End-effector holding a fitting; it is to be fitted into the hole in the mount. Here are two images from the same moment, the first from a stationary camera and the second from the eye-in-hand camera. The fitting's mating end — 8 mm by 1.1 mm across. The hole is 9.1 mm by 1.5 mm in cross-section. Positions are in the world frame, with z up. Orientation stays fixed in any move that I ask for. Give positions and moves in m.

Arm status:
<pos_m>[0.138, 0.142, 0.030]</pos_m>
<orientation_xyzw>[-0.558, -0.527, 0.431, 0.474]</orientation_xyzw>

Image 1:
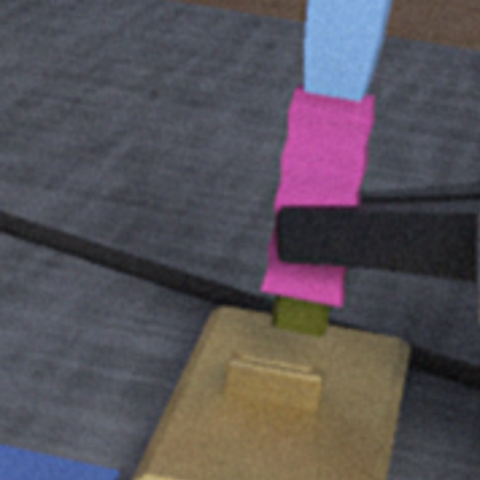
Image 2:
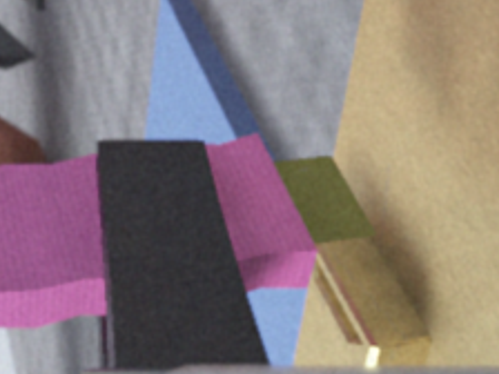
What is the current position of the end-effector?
[0.138, 0.142, 0.030]
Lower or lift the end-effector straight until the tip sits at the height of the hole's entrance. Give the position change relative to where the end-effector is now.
[0.000, 0.000, -0.001]
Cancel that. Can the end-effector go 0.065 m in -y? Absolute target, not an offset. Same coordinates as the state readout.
[0.138, 0.077, 0.030]
